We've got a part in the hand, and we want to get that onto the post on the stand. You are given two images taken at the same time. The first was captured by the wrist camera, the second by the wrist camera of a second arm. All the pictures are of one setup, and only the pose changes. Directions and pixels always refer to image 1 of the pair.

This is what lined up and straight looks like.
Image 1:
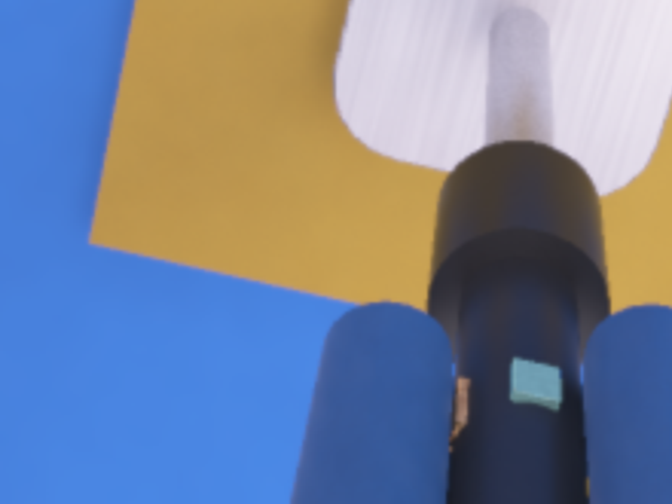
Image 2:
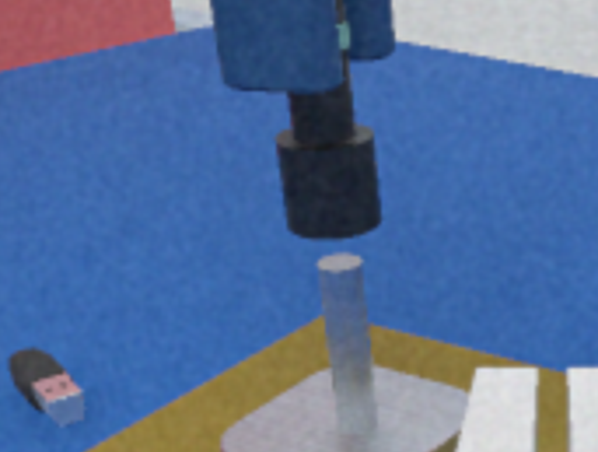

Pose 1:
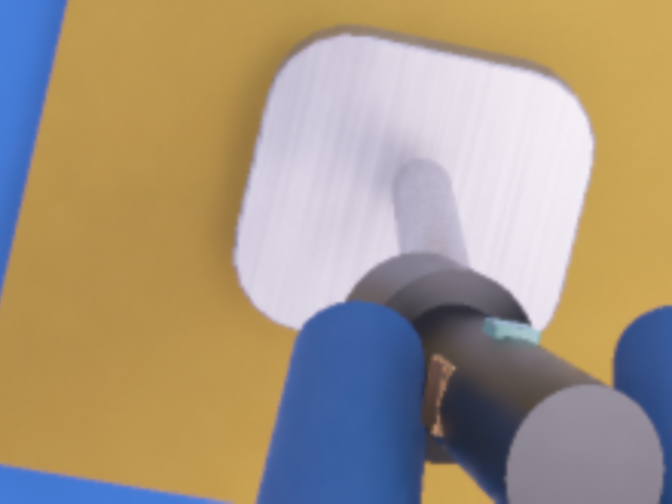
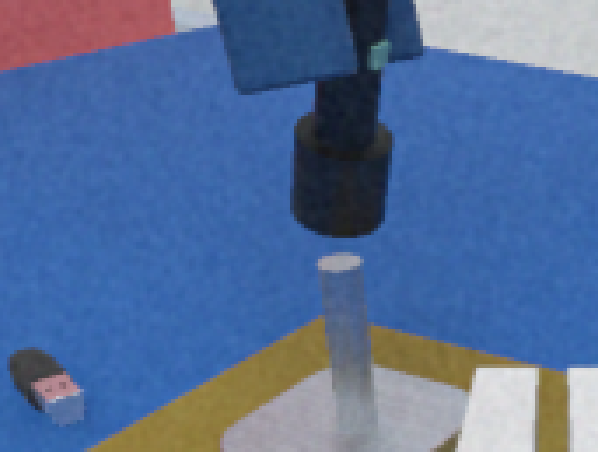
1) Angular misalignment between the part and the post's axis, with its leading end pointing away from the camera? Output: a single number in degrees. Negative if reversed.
14.1

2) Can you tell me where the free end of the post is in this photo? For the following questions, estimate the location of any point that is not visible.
[439, 294]

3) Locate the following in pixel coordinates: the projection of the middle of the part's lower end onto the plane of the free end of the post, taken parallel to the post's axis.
[411, 302]

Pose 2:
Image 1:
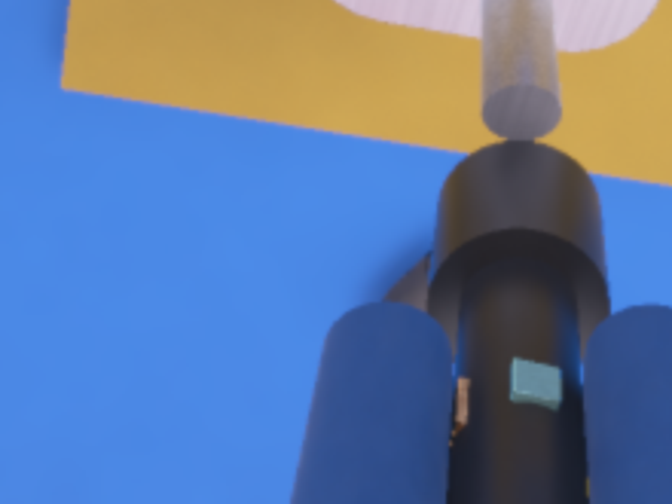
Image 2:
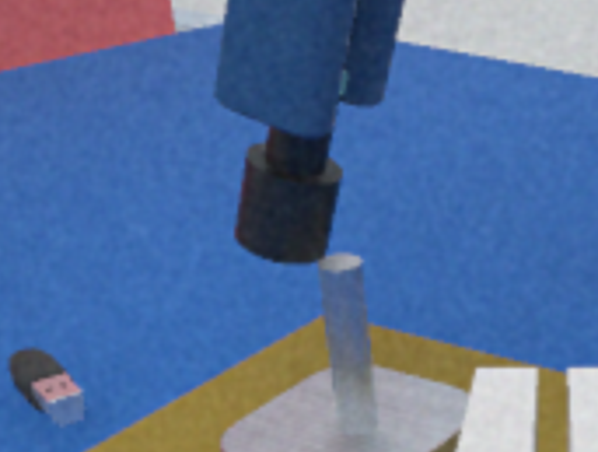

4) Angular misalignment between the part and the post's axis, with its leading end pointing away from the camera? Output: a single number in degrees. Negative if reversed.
17.5

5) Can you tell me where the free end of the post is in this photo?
[521, 113]

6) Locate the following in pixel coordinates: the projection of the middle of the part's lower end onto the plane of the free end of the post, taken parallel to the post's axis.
[518, 192]

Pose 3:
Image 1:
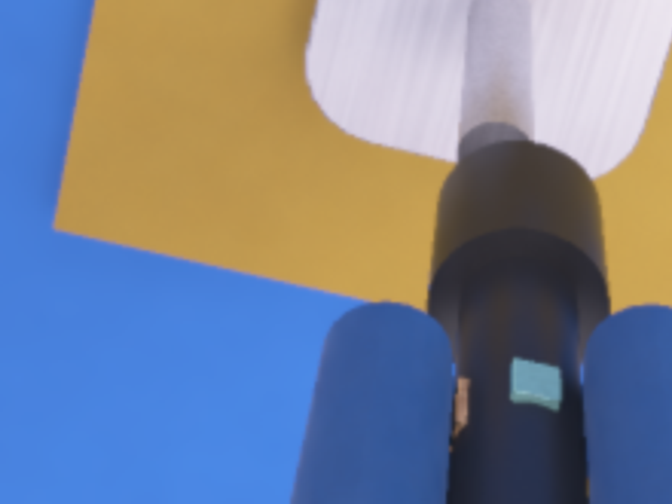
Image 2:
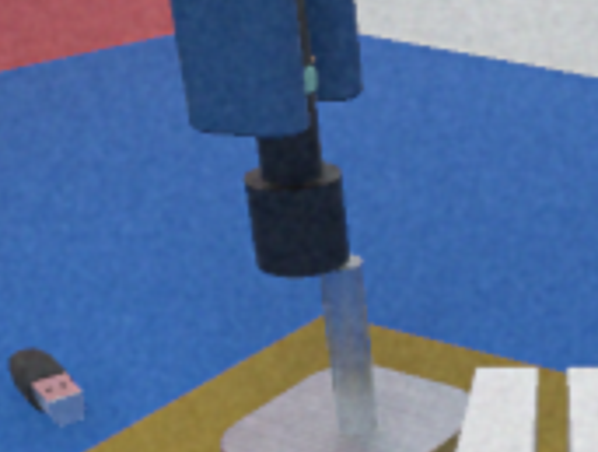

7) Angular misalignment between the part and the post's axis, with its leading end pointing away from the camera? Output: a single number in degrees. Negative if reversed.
0.4

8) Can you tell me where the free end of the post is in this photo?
[495, 156]

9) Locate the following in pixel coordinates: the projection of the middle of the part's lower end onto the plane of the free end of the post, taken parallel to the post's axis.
[518, 207]
